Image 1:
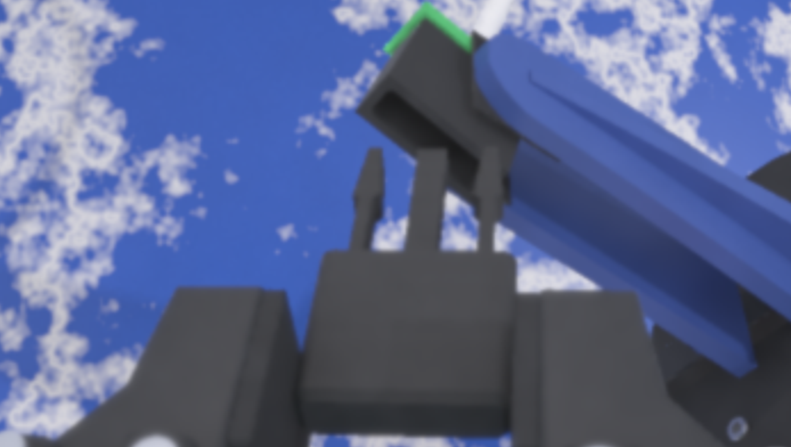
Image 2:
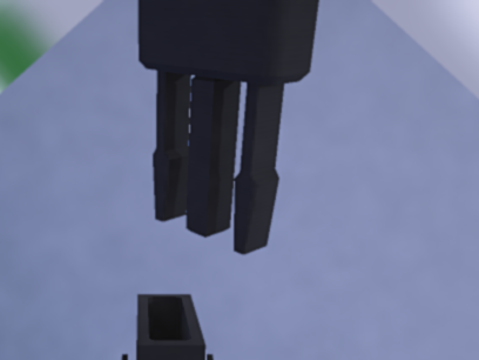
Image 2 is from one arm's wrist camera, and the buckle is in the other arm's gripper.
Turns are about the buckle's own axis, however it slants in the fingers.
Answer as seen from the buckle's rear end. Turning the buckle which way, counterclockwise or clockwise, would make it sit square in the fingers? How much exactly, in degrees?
0°
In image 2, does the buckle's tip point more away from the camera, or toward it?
Away
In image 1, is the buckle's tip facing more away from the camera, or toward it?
Away
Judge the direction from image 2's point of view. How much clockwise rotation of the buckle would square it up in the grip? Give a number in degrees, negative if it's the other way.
0
